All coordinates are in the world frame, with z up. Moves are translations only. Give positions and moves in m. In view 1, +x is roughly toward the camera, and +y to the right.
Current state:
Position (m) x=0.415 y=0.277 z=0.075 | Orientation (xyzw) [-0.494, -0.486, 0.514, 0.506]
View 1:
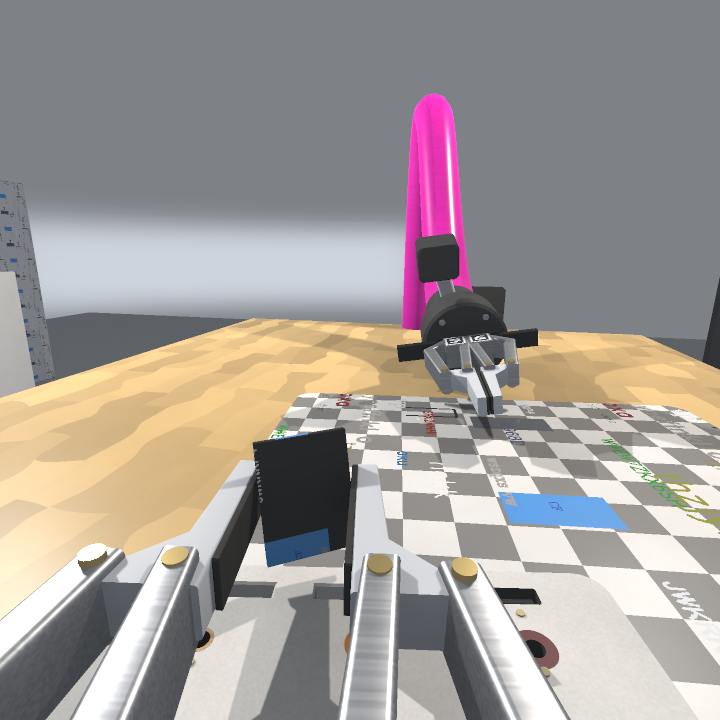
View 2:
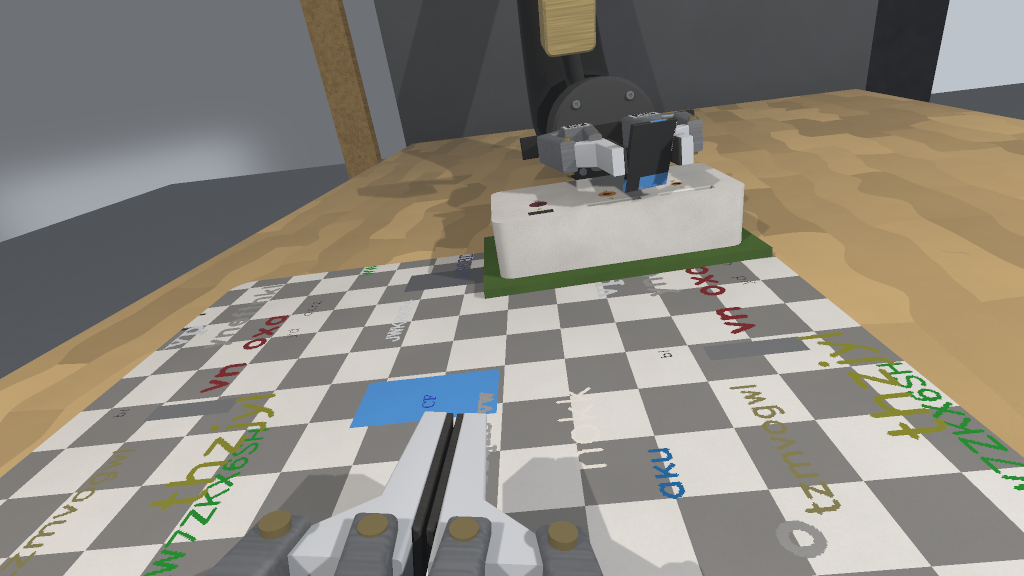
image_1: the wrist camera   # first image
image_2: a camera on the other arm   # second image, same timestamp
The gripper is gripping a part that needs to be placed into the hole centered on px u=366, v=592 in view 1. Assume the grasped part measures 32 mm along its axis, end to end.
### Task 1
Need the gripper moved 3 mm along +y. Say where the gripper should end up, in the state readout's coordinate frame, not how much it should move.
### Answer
x=0.415 y=0.280 z=0.075

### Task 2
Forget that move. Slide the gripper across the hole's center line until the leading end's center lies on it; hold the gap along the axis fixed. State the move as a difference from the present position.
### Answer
x=0.006 y=0.014 z=0.000
